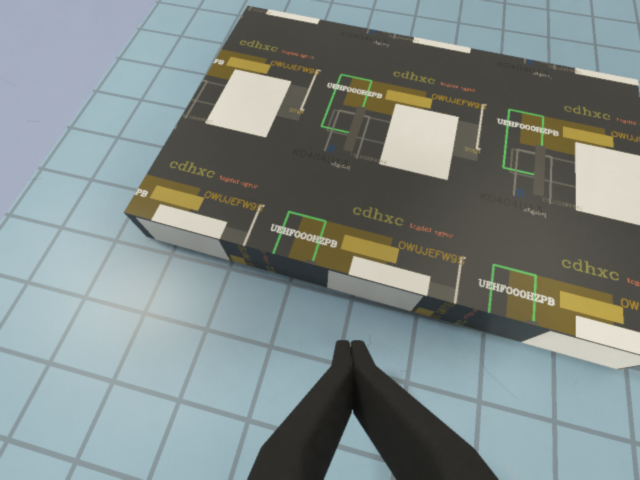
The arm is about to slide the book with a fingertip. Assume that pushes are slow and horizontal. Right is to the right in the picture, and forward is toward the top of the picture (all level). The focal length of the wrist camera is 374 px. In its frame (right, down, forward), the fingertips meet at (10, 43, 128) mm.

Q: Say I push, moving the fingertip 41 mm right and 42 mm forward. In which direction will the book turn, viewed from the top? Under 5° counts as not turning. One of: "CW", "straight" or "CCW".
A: CCW
